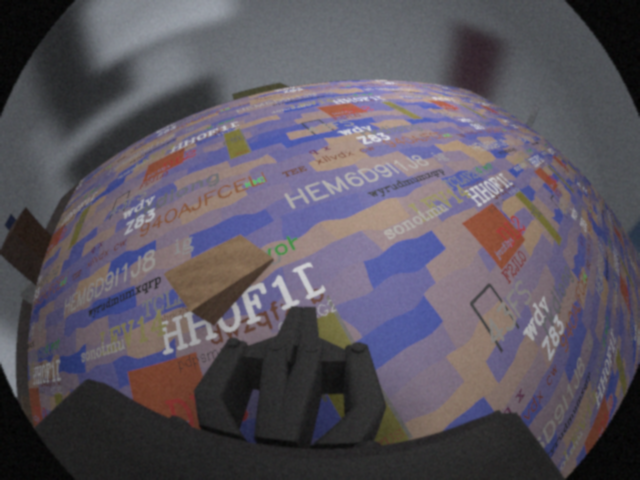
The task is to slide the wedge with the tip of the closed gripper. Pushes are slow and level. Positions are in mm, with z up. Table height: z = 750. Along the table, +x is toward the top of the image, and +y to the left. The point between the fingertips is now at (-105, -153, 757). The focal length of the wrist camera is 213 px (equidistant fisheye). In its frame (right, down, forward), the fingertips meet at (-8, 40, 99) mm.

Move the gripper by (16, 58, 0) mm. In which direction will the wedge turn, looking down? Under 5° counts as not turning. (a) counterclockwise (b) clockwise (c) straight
b

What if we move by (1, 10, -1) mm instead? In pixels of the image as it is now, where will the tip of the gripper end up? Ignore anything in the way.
(283, 321)

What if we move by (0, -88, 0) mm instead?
(462, 309)
